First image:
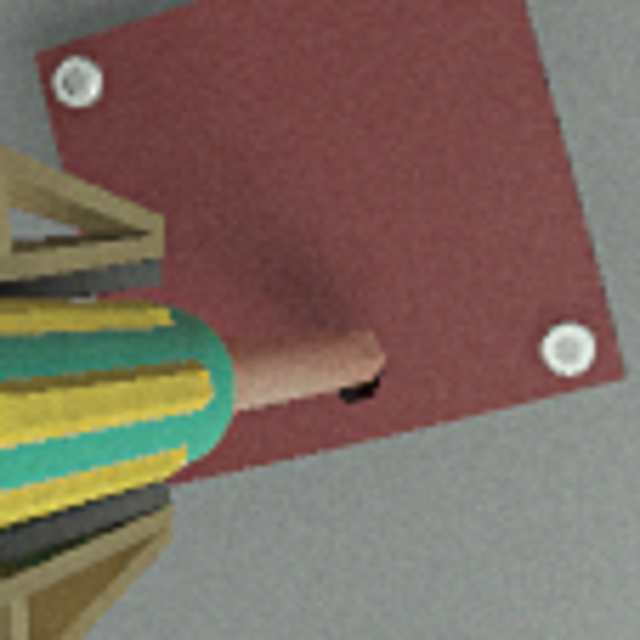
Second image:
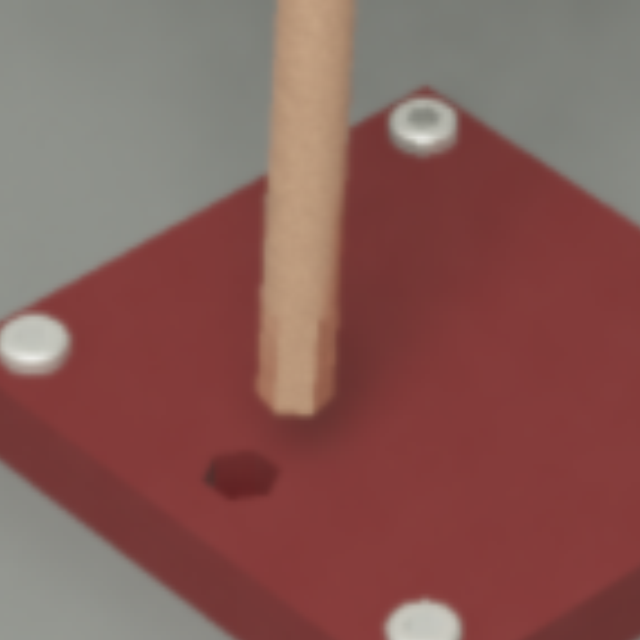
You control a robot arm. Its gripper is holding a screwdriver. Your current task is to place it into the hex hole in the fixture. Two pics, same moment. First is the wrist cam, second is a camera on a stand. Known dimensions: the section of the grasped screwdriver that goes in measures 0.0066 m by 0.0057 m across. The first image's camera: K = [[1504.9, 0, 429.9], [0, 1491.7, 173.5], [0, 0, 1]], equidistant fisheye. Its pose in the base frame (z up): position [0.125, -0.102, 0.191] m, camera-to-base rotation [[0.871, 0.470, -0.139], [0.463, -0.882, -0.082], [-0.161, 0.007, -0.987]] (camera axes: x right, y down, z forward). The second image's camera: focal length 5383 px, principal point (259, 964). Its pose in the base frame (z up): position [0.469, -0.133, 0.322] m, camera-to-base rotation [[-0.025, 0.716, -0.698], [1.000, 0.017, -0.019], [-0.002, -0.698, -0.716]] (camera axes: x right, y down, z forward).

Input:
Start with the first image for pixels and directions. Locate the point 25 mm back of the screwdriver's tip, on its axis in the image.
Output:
(293, 366)
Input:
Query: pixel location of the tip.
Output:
(359, 355)
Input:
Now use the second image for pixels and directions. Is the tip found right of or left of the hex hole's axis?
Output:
right
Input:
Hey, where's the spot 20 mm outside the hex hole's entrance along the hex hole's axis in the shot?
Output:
(240, 297)
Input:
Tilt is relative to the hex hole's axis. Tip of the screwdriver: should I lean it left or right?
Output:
Right.
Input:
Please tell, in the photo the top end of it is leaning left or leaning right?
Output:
right
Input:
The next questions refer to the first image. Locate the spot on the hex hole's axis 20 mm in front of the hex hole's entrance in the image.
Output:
(316, 402)
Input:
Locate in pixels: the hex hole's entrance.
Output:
(354, 377)
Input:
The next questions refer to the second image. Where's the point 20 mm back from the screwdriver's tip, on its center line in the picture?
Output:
(305, 202)
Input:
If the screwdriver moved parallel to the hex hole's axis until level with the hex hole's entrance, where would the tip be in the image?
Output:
(294, 479)
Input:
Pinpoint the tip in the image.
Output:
(294, 398)
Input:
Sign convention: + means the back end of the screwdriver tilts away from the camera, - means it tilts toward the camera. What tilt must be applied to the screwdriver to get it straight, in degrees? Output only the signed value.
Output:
-5
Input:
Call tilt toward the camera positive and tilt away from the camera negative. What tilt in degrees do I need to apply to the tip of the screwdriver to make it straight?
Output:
-5°
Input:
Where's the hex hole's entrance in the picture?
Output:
(241, 474)
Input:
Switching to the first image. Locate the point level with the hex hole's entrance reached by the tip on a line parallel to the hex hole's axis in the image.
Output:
(375, 346)
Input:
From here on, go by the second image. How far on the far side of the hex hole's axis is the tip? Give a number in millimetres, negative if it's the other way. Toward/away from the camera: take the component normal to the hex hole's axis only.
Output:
-0.6
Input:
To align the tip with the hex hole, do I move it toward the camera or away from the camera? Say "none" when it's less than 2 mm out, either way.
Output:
none
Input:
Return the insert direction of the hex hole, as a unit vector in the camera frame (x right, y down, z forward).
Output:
[0.00, 0.70, 0.72]
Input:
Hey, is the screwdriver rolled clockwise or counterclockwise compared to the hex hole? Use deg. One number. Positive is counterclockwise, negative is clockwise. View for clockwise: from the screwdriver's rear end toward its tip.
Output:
-15
